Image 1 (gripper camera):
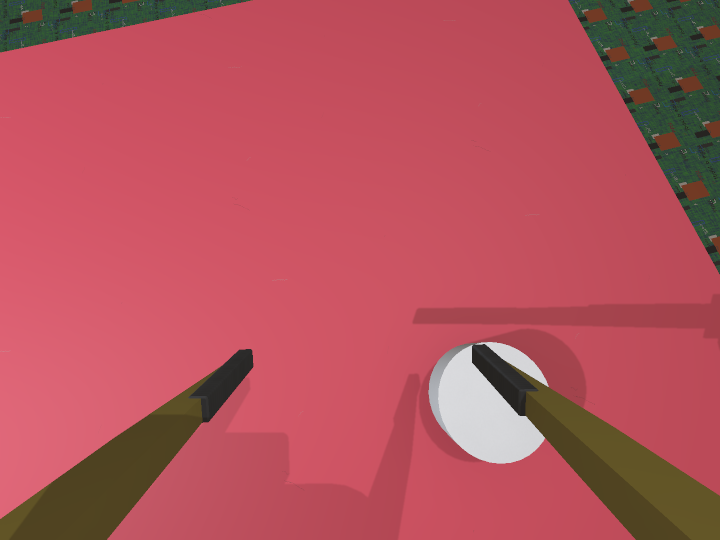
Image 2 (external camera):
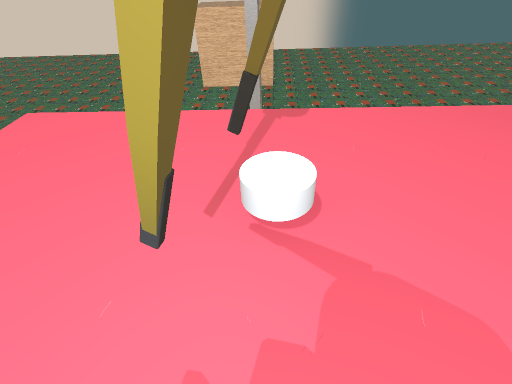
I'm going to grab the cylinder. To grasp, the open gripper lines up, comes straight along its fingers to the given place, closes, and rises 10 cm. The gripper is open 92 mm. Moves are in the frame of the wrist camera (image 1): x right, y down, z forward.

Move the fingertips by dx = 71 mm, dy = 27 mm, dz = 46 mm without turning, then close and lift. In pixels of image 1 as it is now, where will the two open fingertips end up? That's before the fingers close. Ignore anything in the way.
(406, 383) and (569, 379)

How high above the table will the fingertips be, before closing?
16 mm

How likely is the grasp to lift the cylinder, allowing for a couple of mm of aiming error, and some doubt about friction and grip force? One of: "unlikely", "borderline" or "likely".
likely

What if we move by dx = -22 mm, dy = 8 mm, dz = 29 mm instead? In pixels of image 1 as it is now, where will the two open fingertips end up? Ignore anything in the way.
(229, 357) and (408, 354)

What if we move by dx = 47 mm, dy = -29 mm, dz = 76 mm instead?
(362, 282) and (502, 279)
